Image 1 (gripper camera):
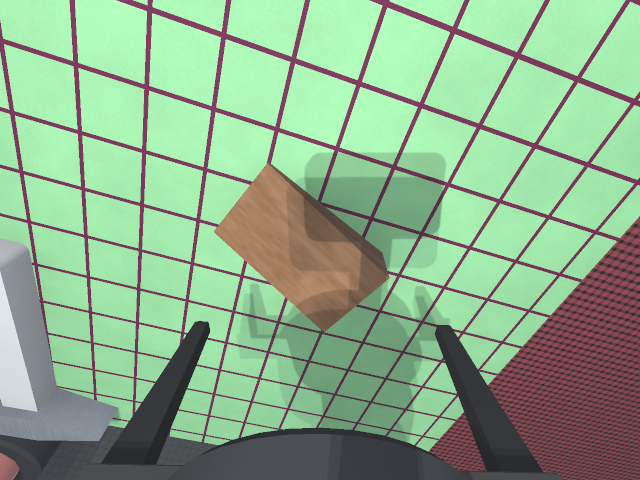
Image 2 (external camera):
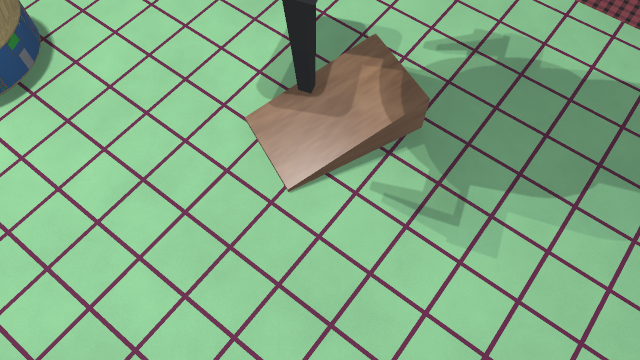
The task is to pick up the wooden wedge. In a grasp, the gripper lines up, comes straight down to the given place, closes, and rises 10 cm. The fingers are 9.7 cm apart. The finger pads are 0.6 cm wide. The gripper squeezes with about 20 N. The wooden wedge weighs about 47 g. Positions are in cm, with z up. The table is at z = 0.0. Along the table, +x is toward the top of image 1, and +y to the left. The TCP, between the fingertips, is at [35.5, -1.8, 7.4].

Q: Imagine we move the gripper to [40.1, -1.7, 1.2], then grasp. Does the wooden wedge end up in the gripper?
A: No.

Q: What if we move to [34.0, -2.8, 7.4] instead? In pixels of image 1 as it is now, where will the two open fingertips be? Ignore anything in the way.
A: [236, 350] and [451, 354]

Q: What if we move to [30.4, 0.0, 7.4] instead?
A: [191, 399] and [382, 402]
